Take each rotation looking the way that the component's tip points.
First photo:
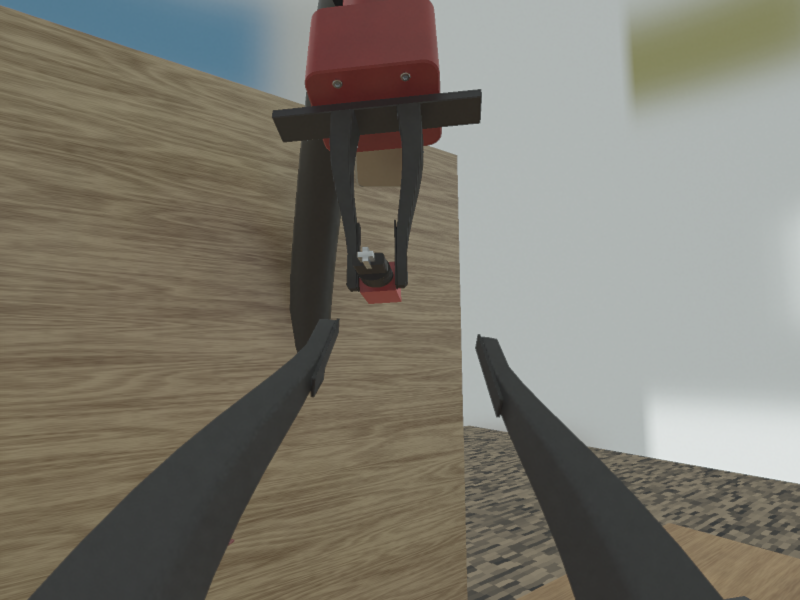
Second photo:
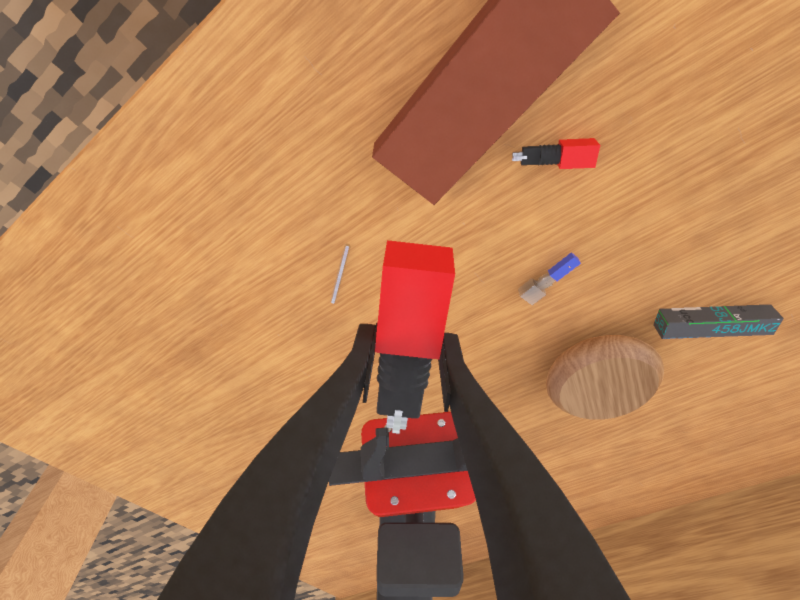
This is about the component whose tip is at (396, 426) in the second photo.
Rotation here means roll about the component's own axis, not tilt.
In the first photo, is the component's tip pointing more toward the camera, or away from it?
Toward

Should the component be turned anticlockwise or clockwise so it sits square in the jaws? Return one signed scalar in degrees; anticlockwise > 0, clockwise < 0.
0
